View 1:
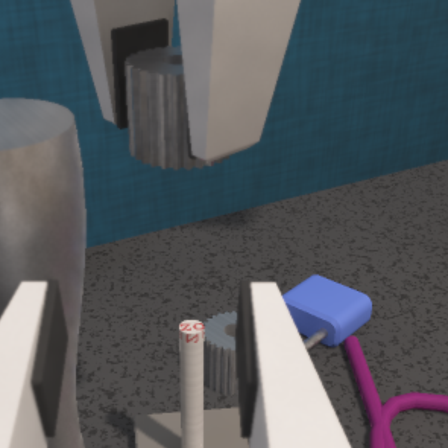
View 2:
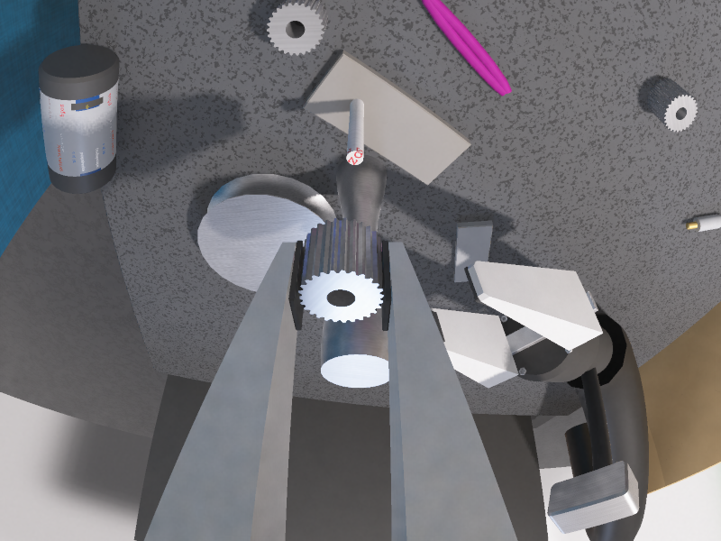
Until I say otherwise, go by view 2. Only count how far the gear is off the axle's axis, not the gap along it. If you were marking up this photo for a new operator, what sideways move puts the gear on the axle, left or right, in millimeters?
Right, 3 mm
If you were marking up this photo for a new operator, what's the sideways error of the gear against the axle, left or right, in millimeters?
Left, 3 mm
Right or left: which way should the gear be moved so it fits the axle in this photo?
right
